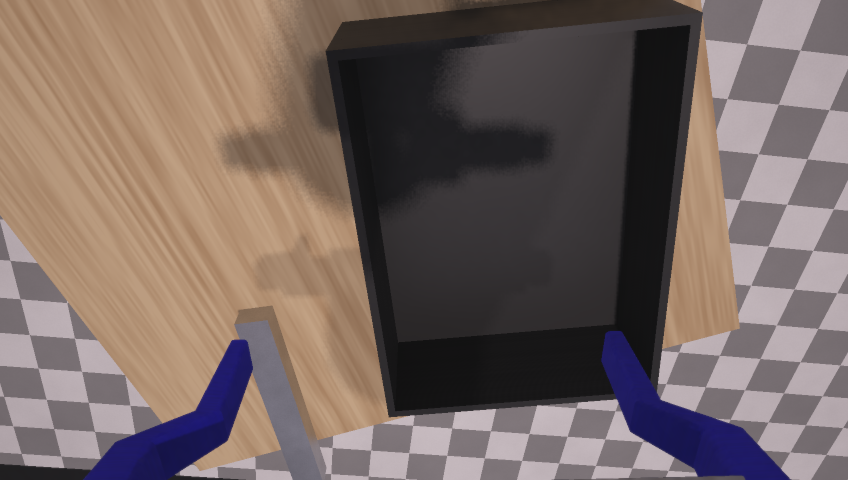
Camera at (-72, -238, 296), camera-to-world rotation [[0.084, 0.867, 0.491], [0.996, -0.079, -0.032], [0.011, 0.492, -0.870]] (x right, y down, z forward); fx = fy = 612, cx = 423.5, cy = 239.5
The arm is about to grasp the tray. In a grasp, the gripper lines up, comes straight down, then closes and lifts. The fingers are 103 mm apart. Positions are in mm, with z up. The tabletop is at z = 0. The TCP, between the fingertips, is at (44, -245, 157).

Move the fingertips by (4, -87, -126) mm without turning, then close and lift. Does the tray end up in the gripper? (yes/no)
no
